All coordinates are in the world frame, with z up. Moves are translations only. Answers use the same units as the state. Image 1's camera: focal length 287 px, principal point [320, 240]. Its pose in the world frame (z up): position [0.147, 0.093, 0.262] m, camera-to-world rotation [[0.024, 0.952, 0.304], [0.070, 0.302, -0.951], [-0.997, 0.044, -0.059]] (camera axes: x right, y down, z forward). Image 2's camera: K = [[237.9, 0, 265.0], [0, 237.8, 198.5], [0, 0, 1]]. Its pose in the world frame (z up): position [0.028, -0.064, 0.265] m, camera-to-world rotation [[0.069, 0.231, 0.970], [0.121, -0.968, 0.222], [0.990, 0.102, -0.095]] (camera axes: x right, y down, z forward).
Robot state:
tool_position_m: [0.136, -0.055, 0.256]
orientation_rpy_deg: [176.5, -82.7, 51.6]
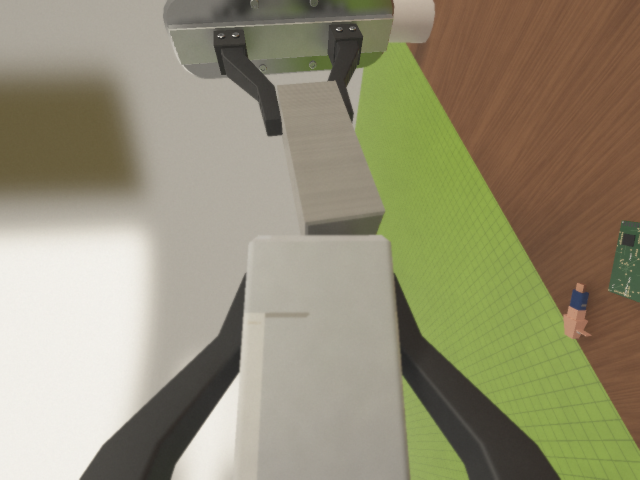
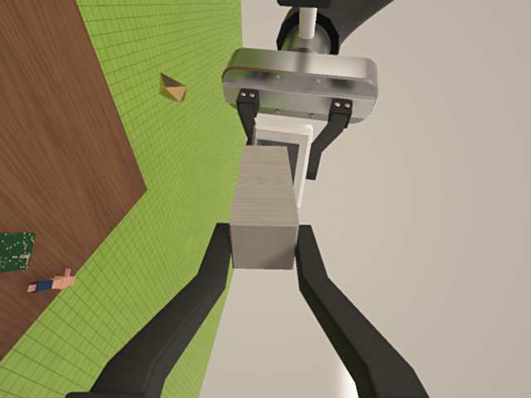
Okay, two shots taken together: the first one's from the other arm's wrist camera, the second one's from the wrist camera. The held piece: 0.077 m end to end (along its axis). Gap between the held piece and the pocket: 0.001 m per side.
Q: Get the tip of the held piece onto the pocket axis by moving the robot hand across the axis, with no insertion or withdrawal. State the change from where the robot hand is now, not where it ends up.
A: [-0.001, 0.000, 0.006]
